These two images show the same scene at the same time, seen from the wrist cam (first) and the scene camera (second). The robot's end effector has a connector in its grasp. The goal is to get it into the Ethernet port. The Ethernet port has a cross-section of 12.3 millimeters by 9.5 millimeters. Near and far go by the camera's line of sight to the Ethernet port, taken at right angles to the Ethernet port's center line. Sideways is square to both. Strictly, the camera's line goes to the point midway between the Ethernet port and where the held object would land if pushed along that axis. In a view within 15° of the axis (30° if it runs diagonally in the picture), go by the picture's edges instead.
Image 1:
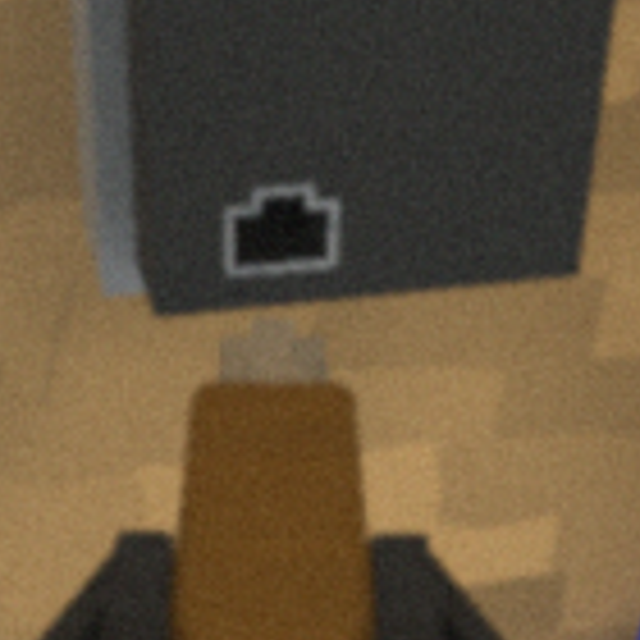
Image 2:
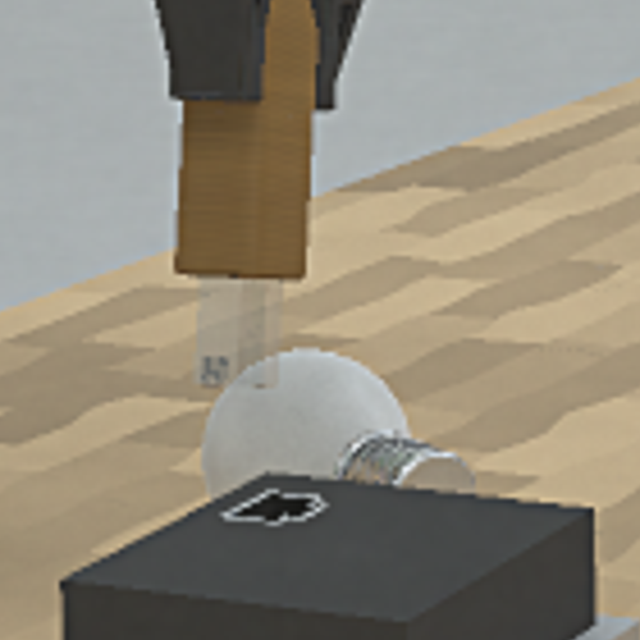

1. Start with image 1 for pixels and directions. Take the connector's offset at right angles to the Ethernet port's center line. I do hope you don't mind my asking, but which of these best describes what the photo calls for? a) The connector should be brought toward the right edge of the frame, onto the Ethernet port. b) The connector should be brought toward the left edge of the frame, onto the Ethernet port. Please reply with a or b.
a
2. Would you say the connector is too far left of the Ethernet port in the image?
Yes
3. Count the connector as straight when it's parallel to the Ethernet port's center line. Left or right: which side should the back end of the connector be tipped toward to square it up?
Right
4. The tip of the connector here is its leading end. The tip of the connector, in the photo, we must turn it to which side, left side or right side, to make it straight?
left
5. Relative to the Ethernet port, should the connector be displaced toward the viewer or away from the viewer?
Toward the viewer
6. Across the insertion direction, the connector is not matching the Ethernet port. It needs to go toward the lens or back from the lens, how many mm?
Toward the lens, 5 mm.
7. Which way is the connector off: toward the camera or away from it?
Away from the camera, 5 mm.
